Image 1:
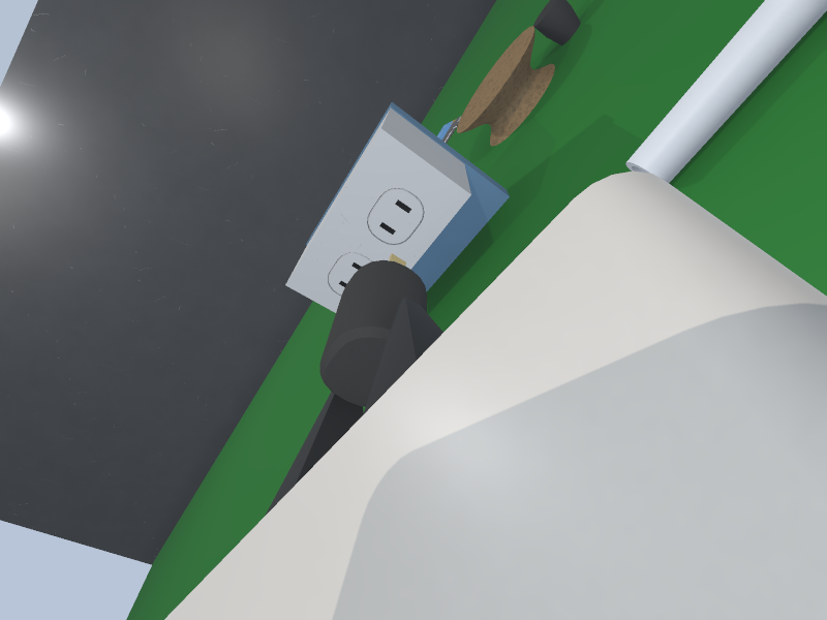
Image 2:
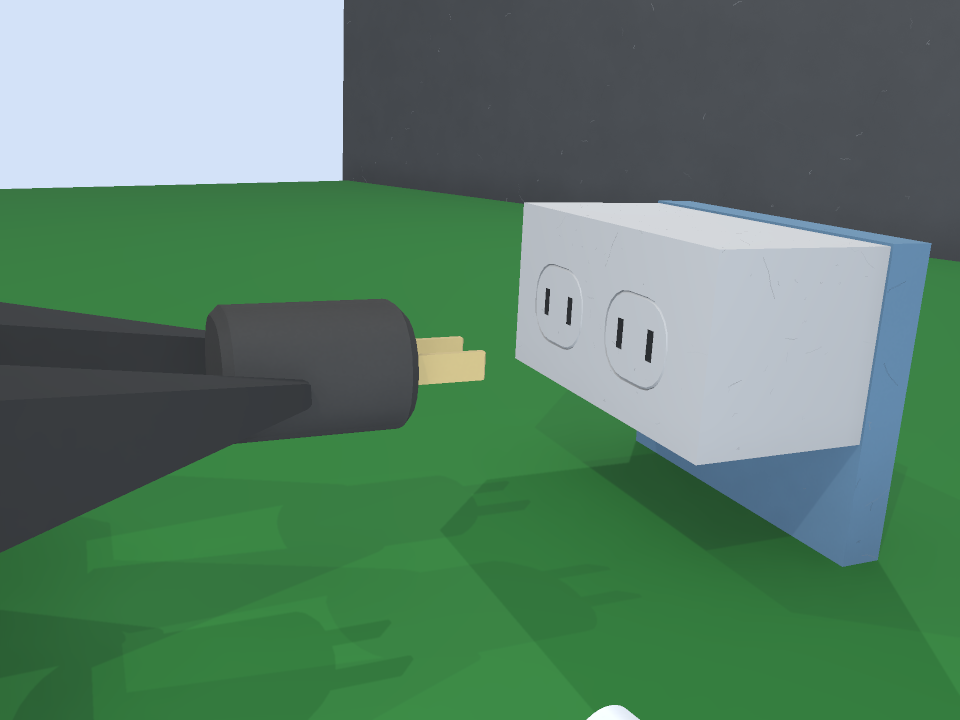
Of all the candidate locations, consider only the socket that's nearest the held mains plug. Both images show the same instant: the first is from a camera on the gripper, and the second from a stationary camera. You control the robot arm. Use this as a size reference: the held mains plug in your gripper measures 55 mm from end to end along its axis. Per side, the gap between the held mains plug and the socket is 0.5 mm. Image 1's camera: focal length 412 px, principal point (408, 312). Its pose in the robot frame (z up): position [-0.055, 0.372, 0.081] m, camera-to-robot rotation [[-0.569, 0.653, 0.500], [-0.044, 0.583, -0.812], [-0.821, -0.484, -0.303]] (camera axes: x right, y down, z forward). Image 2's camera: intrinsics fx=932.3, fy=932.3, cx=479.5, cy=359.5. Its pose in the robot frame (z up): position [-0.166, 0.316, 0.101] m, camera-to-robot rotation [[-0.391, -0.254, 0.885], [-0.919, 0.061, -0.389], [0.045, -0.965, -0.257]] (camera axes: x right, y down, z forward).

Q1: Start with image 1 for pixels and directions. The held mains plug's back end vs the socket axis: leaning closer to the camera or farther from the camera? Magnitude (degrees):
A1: 0°
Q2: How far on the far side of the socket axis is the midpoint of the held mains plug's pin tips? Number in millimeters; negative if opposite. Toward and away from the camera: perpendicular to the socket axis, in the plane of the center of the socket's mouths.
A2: 4.9
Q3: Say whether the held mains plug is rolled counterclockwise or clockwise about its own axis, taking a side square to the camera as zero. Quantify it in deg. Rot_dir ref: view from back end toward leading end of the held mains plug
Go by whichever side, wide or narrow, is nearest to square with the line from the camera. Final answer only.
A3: clockwise, 25°
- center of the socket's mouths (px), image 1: (395, 217)
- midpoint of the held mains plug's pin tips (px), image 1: (388, 270)
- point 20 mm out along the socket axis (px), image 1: (391, 237)
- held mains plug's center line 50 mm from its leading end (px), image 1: (373, 361)
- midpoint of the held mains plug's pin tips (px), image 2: (473, 357)
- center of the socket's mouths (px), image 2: (634, 339)
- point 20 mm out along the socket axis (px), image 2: (557, 344)
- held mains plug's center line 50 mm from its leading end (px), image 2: (241, 372)
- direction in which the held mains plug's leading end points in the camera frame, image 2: [0.92, -0.06, 0.39]
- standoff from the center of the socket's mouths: 38.6 mm
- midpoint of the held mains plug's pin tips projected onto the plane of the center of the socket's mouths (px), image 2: (623, 347)
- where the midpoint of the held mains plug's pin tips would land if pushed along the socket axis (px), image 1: (395, 228)
